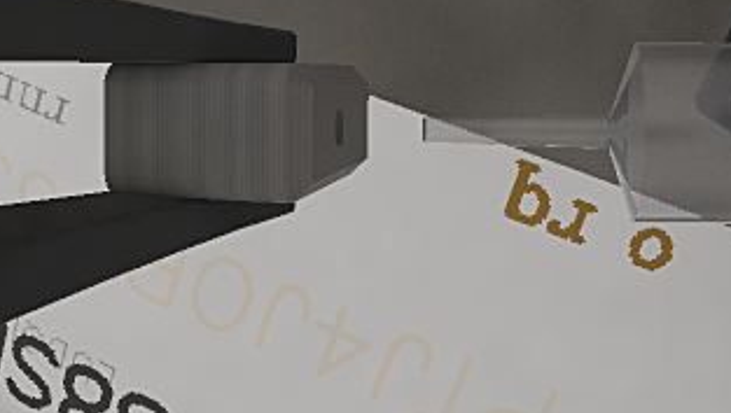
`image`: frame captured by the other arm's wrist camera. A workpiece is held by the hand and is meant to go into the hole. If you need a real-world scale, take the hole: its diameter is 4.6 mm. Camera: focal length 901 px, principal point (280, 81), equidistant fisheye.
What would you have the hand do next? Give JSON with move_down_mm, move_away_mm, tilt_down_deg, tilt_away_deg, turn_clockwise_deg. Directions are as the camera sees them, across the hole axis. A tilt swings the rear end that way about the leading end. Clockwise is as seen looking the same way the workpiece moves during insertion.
{"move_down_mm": 0.0, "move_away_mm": 0.0, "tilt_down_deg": 0, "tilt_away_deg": 0, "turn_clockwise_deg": 0}
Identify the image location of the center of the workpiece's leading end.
(424, 129)
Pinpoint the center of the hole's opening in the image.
(339, 127)
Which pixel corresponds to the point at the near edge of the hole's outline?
(334, 127)
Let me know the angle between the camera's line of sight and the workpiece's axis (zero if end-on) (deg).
82°
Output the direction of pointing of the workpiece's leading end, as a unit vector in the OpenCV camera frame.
[-0.96, -0.01, 0.29]
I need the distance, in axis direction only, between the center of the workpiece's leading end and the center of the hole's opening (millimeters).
10.2 mm
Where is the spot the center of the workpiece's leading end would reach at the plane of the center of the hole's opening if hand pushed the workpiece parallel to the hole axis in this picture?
(339, 127)
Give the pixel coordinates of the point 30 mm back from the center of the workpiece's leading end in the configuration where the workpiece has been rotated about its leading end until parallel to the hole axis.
(681, 132)
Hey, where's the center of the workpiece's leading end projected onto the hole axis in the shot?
(424, 129)
